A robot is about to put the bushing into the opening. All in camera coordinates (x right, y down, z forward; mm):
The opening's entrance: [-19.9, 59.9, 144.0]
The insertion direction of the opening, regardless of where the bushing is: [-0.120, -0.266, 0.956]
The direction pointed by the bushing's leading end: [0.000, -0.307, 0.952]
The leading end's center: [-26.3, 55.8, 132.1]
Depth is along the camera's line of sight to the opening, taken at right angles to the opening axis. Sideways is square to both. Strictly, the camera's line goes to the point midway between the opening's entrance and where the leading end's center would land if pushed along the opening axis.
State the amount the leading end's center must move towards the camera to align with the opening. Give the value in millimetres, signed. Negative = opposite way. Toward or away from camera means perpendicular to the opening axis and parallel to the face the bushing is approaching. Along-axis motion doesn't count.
-6
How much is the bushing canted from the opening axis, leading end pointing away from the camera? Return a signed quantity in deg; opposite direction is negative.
-3
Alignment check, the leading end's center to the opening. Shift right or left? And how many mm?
8 mm right
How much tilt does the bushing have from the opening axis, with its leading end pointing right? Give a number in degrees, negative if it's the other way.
7
